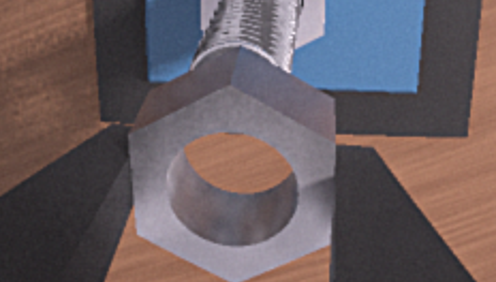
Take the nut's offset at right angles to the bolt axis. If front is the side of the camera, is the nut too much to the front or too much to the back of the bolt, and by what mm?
Too much to the back, 3 mm.

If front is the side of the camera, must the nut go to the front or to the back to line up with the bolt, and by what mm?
To the front, 3 mm.

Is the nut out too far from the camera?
Yes

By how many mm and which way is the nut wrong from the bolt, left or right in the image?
3 mm right
